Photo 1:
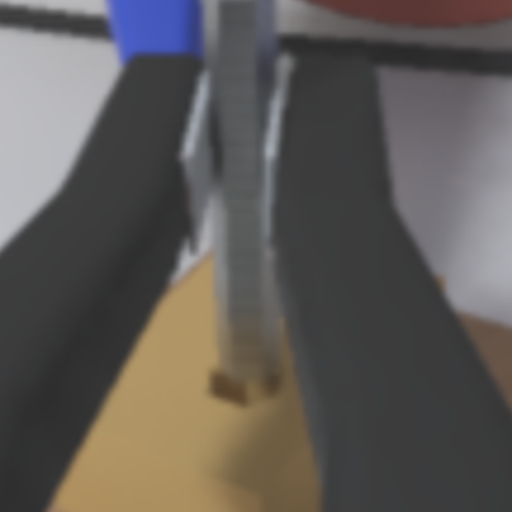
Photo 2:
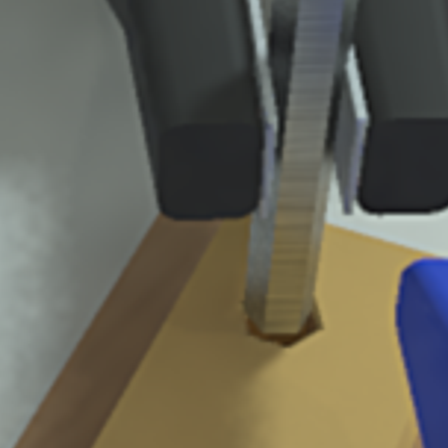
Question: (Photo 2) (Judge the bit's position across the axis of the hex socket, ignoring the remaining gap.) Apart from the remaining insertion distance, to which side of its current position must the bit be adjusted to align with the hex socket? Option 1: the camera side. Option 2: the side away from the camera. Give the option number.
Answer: 2
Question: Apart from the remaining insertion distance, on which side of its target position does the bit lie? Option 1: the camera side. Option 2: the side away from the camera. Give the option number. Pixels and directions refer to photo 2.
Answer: 1
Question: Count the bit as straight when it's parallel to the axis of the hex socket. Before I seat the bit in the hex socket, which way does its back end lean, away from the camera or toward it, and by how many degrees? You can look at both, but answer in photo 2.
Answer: Toward the camera, by 2 degrees.
